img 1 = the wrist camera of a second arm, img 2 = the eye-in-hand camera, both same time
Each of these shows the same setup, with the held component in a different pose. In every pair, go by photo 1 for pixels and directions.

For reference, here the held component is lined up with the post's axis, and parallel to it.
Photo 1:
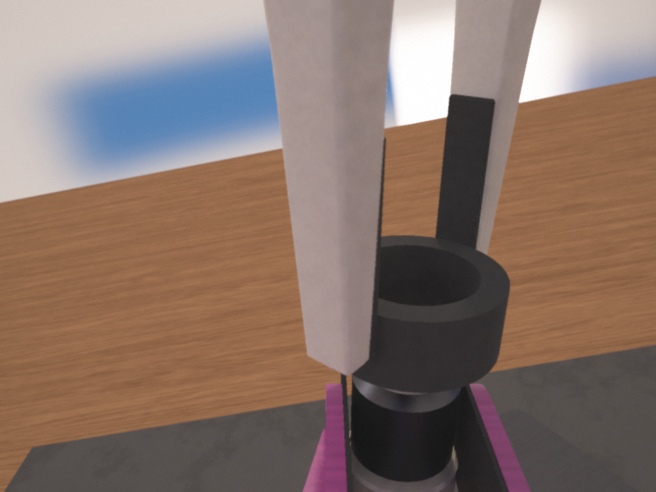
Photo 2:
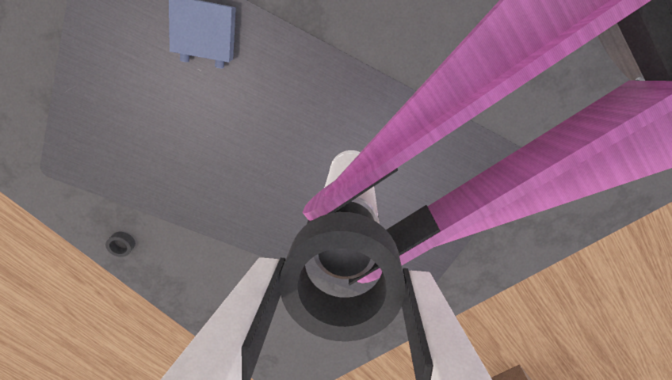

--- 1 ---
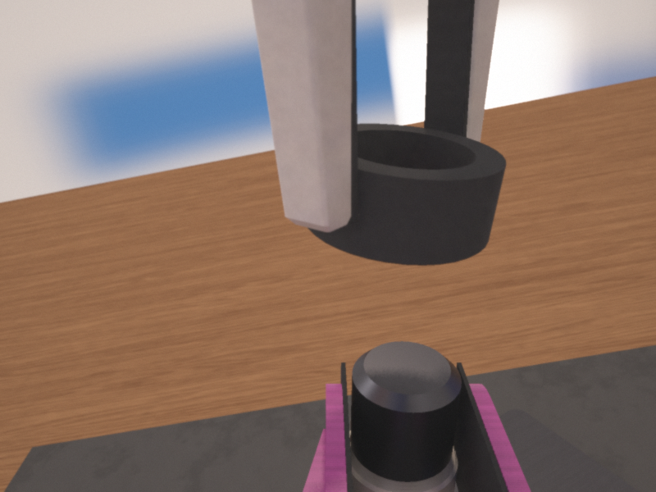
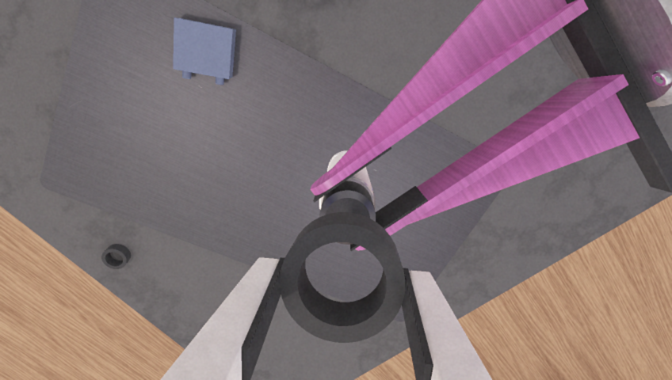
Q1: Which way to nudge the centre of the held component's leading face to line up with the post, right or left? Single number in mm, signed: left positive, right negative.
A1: -3.7
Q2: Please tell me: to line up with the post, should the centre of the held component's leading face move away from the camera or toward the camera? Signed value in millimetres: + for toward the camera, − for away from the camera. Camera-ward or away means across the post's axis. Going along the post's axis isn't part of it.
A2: +2.9
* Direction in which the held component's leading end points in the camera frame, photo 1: [-0.08, 0.89, 0.44]

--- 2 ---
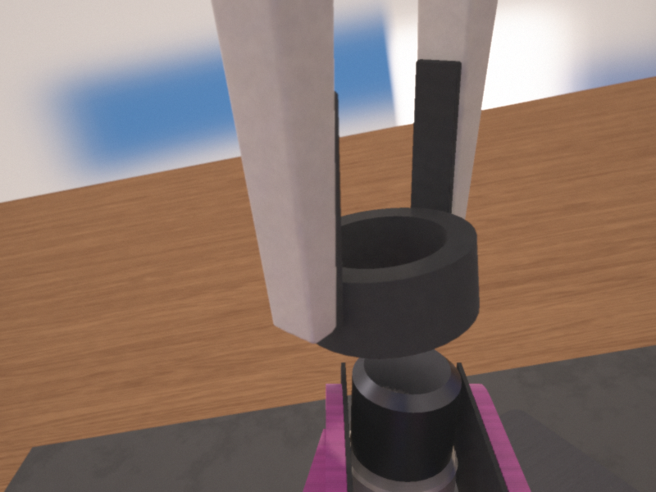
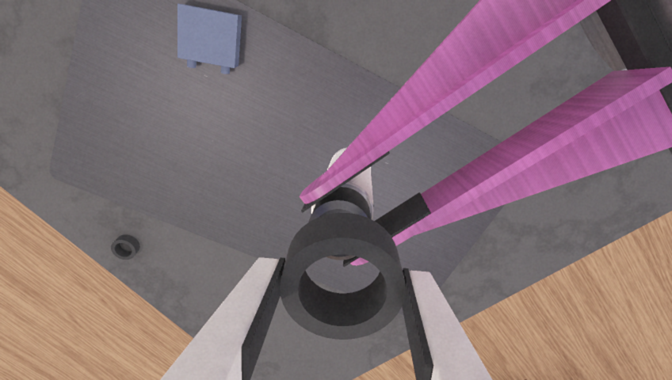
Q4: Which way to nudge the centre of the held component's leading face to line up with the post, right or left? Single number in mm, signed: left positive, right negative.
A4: -3.9
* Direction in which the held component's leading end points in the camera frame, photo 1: [0.14, 0.91, 0.39]

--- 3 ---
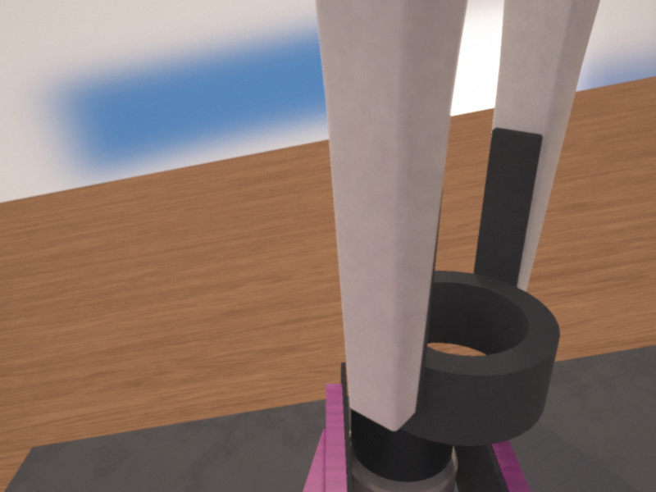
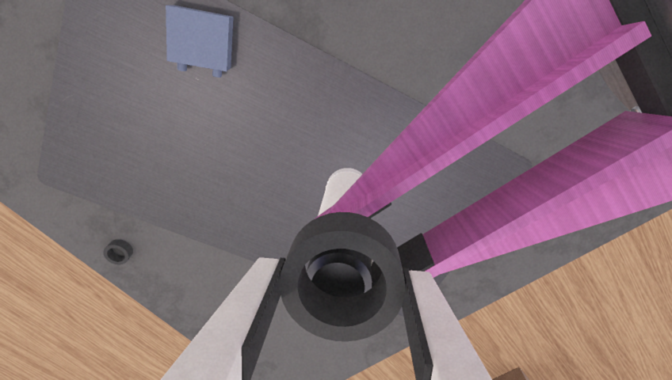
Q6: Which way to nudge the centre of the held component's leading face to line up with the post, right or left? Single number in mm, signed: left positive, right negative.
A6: +7.2
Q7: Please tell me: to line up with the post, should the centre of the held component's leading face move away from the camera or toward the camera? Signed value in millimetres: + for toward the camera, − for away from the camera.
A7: -4.9
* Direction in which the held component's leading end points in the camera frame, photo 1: [0.00, 0.90, 0.44]

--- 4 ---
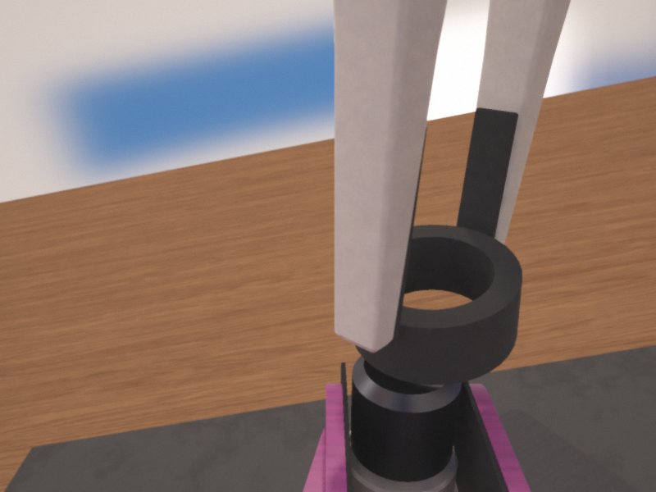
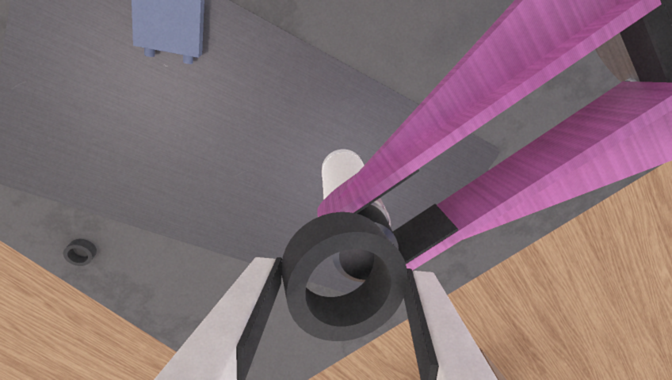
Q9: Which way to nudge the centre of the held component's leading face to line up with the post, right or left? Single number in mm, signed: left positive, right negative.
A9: +3.7
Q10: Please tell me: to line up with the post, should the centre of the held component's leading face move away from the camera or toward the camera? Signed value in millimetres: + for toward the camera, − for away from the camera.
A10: +7.5
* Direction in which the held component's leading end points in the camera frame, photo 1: [0.12, 0.82, 0.55]

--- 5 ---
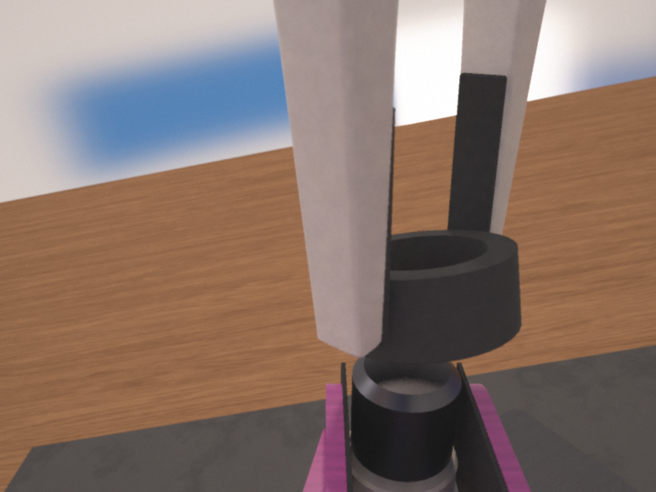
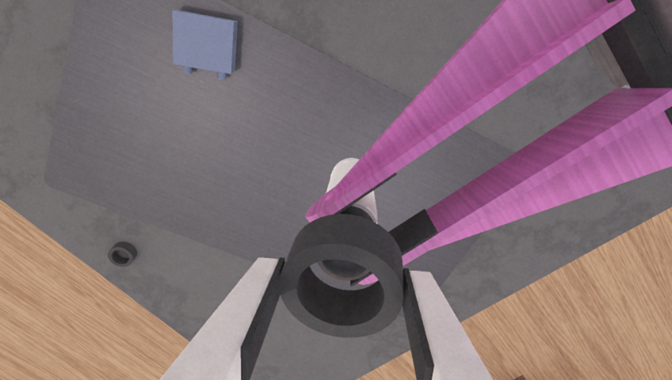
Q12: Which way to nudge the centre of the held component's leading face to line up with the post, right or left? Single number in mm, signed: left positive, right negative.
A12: +2.7
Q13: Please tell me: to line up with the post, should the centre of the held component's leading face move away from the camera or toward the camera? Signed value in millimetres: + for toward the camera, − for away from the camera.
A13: -1.5
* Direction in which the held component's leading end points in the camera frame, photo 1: [0.13, 0.96, 0.24]
